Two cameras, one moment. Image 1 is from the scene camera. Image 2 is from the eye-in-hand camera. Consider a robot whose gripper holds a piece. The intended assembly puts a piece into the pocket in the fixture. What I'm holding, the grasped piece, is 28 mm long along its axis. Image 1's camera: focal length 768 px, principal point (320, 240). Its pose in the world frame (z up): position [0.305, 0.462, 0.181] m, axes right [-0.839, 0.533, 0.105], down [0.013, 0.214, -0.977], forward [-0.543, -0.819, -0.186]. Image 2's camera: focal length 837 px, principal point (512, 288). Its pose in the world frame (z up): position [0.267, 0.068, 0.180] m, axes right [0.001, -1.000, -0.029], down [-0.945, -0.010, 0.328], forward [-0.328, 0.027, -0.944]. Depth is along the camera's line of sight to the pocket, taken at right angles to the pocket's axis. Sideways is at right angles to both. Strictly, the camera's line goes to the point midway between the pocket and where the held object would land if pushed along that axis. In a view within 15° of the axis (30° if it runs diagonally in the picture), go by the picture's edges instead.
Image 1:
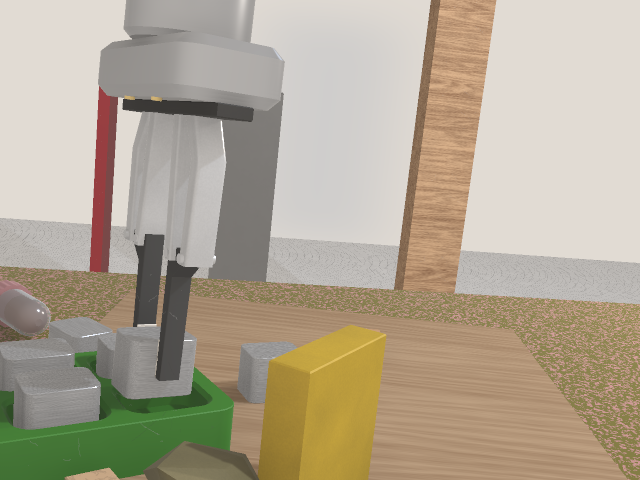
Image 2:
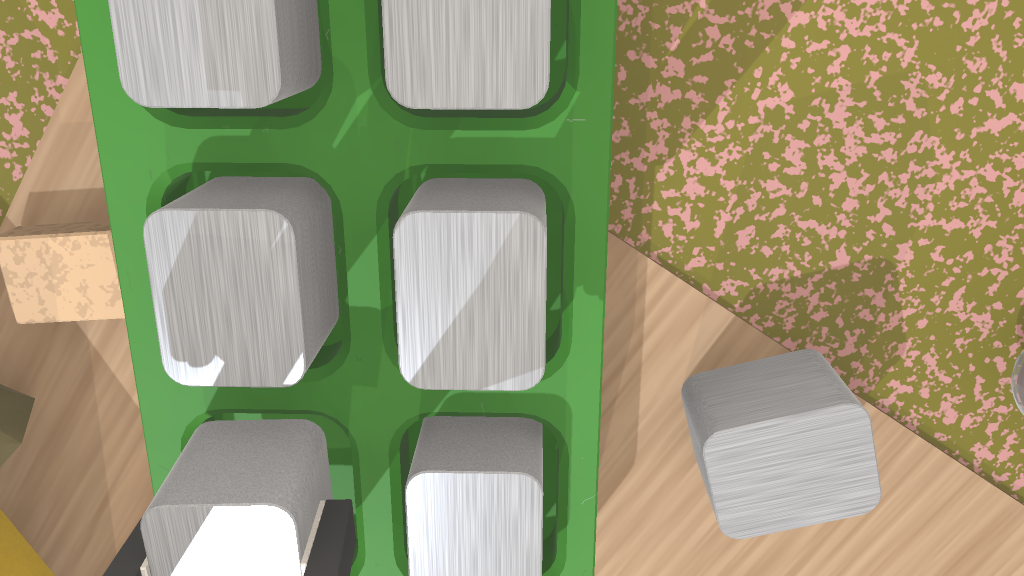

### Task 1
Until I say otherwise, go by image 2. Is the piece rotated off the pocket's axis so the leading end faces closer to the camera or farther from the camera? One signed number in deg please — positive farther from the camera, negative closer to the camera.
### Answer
-1.4
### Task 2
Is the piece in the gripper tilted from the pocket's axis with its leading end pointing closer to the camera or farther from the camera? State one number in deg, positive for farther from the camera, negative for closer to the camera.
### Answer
-1.4
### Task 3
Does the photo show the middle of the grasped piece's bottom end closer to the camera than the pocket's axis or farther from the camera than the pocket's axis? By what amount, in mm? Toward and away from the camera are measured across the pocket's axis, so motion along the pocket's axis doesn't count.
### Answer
5 mm closer
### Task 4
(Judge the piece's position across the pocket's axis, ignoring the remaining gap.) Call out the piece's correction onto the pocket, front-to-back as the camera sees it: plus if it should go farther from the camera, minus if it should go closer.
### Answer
+5 mm
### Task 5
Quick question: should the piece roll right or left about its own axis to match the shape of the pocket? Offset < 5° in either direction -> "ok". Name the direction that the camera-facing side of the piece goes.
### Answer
ok
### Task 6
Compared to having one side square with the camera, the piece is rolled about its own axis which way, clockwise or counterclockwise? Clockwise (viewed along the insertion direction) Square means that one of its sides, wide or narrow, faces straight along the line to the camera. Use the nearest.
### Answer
Counterclockwise
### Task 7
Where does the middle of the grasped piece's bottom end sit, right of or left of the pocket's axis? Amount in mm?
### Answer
3 mm left
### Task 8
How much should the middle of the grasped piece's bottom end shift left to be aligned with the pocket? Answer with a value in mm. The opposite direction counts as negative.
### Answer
-3
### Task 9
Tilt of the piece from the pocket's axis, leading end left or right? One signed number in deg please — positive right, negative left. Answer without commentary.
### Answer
-4.0
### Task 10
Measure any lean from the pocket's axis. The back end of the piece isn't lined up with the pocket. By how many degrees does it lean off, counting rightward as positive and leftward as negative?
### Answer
+4.0°
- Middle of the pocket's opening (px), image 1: (162, 394)
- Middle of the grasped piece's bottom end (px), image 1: (151, 388)
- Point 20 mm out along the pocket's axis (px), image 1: (164, 356)
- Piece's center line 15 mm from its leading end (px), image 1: (154, 359)
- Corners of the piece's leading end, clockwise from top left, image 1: (108, 382), (172, 377), (194, 394), (127, 400)
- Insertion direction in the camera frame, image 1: [-0.11, 0.98, 0.19]
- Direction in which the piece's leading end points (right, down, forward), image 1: [-0.12, 0.99, 0.11]
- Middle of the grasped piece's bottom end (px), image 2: (267, 489)
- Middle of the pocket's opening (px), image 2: (275, 503)
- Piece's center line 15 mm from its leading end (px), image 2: (248, 536)
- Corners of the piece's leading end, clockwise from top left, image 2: (189, 420), (324, 417), (339, 553), (214, 556)
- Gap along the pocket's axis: 4 mm
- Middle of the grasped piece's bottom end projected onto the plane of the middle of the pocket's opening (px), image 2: (273, 479)
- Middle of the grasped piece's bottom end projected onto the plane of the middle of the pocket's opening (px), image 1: (150, 395)
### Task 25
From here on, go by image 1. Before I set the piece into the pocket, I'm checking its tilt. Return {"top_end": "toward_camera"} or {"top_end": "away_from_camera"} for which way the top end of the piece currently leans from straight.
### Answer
{"top_end": "away_from_camera"}
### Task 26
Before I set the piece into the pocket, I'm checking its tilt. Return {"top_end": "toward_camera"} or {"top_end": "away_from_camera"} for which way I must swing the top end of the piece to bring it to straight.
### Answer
{"top_end": "toward_camera"}
